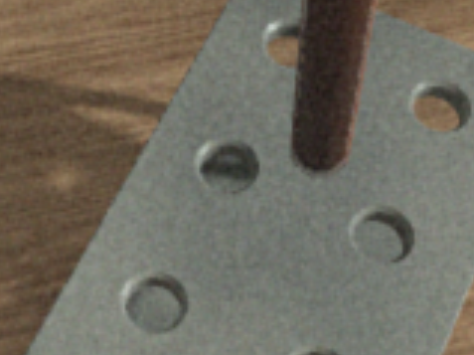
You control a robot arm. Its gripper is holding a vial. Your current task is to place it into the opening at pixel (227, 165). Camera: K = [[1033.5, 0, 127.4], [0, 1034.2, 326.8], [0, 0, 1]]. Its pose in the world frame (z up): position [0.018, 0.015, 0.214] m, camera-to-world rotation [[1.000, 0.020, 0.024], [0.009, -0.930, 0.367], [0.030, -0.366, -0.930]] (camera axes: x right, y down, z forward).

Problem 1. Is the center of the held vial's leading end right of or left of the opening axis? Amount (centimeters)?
Right, 1.45 cm
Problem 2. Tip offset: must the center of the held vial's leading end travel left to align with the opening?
Yes
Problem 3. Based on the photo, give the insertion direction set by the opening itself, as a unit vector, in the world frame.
[0.00, 0.00, -1.00]
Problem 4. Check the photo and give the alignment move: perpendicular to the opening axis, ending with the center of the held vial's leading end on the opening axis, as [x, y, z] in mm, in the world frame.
[-11.9, 10.6, 0.0]
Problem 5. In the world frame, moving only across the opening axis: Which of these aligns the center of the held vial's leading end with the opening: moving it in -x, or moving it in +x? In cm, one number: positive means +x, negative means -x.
-1.19
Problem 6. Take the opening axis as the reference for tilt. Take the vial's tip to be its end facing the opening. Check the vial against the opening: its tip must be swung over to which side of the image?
Left
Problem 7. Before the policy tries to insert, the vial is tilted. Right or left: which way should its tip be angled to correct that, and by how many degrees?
Left, 8 degrees
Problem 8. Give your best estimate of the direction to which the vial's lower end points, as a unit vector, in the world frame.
[0.13, -0.02, -0.99]
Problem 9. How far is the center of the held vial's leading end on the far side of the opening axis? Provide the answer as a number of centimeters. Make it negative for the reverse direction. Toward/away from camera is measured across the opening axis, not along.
-0.66
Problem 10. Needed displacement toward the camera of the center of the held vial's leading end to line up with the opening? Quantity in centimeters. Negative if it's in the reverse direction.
-0.66
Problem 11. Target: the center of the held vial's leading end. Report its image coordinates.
(319, 155)
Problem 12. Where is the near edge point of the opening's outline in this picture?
(219, 188)
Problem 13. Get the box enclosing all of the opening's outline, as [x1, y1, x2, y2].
[200, 142, 254, 189]
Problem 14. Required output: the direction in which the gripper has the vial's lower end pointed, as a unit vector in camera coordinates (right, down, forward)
[0.10, 0.38, 0.92]
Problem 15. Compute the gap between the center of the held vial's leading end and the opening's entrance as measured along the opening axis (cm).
2.18 cm
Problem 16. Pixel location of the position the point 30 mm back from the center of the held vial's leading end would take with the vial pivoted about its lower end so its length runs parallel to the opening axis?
(364, 37)
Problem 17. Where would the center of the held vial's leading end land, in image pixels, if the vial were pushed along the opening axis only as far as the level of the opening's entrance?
(294, 218)
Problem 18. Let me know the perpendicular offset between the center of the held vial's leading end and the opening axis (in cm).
1.59 cm
